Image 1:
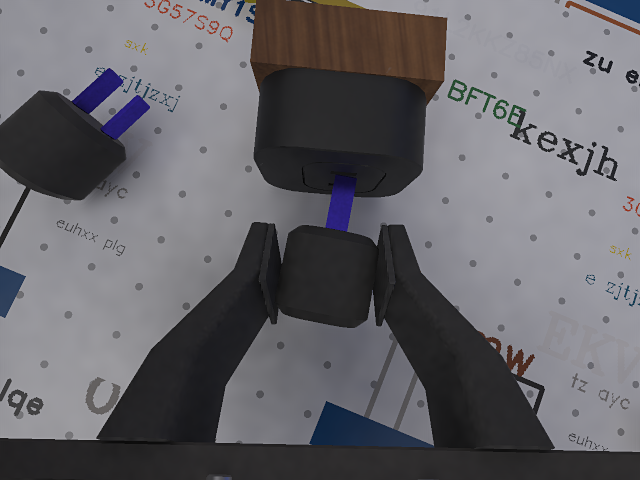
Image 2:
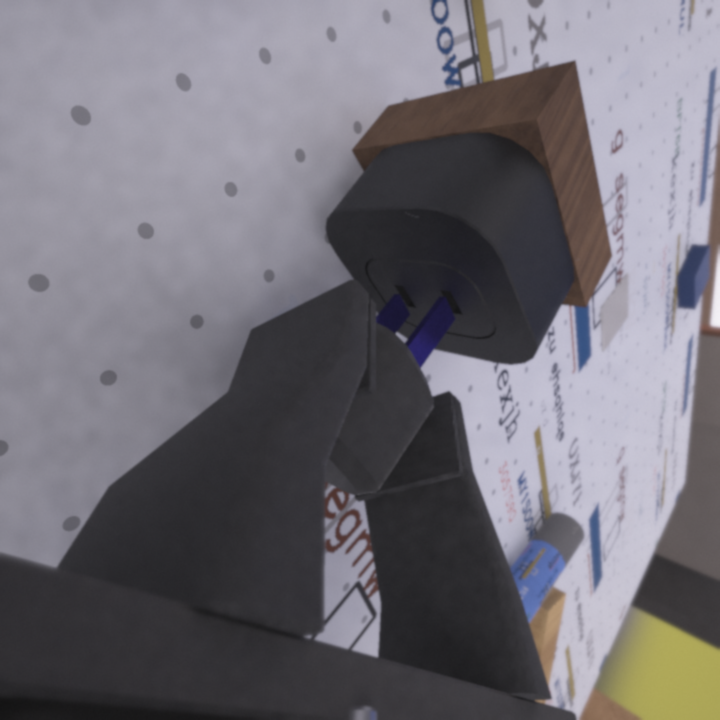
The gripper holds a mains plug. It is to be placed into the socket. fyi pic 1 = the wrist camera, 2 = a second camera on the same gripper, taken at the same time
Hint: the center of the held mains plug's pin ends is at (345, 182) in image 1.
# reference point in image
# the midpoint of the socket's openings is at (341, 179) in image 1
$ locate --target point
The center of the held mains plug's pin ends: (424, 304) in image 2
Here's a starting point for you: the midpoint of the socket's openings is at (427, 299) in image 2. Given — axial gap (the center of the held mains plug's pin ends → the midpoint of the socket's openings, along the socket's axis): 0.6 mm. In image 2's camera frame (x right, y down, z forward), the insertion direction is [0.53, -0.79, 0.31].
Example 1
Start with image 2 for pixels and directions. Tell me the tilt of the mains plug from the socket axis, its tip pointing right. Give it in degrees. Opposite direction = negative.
4
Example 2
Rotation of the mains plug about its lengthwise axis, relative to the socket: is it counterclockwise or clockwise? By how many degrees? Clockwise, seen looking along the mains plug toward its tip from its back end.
counterclockwise, 3 degrees
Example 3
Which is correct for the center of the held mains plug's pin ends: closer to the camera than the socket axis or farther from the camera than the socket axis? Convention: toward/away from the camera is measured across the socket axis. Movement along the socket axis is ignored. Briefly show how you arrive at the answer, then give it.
Image 2: tip at (424, 304), socket at (427, 299)
Image 1: tip at (345, 182), socket at (341, 179)
Let g be the gap along the axis, d the offset away from image 2's camera, and s the offset to the right in image 2
s ≈ 0.2 mm
In image 2 it looks 1.3 mm out along the axis: 0.88 g + 0.48 d = 1.3
In image 1 it looks 1.2 mm across the axis (right is positive): 0.67 d + 0.74 s = 1.2
Solving: g = 0.6 mm, d = 1.6 mm
So: farther
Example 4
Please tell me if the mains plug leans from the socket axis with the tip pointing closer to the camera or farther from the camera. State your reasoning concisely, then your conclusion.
Tip at (424, 304)
20 mm back along its center line: (375, 370)
If it were straight, that would be at (378, 377)
The difference has a component of 2.9 px closer to the camera
At about 1.5 px/mm, that's 2.9 / 1.5 = 1.9 mm
Its back end leans asin(1.9 / 20) = 5° that way, so its tip points farther from the camera
So: farther
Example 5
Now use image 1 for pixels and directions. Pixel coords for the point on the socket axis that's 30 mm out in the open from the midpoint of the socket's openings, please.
(334, 277)
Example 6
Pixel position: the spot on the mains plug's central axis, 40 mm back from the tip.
(320, 311)
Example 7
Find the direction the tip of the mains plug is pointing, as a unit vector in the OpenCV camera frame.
[0.19, -0.98, 0.10]
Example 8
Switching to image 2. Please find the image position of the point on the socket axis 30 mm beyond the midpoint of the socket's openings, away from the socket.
(354, 412)
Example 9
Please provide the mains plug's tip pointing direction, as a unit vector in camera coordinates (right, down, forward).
[0.56, -0.72, 0.40]
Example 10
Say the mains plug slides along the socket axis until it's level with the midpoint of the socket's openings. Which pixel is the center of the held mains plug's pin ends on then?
(426, 302)
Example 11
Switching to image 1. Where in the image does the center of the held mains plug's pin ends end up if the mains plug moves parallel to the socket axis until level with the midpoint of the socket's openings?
(345, 180)
